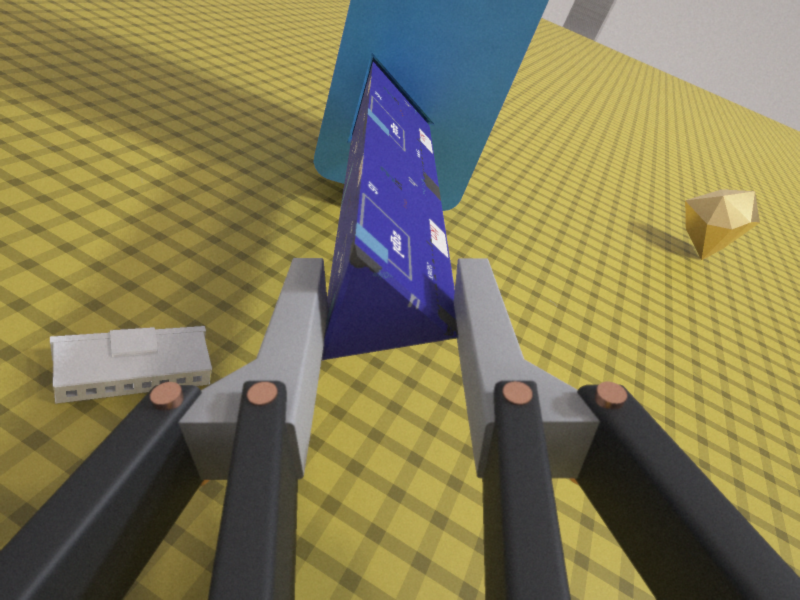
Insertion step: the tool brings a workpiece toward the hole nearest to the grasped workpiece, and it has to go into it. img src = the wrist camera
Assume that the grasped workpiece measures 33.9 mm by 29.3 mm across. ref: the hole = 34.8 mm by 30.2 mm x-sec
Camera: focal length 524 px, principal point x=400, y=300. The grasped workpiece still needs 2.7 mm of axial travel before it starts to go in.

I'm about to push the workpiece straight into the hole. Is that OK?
Yes. It's lined up and straight, so push it straight in.
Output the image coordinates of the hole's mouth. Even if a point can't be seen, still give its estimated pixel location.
x=384, y=108
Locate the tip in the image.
x=384, y=110
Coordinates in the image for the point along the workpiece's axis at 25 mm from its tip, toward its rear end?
x=383, y=133
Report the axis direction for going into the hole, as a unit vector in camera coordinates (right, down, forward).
[-0.01, -0.63, 0.78]
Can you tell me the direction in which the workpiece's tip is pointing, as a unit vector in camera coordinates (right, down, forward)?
[-0.01, -0.63, 0.78]
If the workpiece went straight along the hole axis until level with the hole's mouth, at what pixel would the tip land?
x=384, y=108
